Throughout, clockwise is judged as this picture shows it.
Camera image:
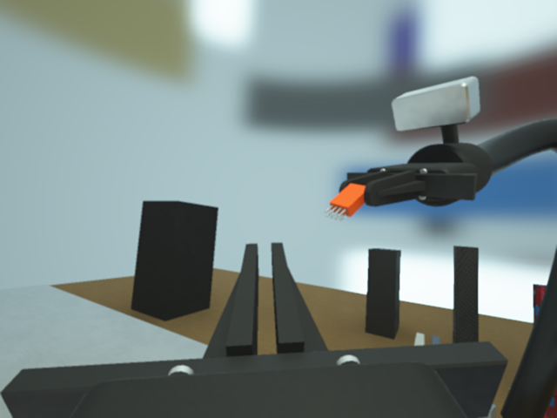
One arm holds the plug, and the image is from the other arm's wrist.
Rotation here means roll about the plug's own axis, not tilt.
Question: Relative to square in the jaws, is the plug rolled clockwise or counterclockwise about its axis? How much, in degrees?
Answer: 7° clockwise
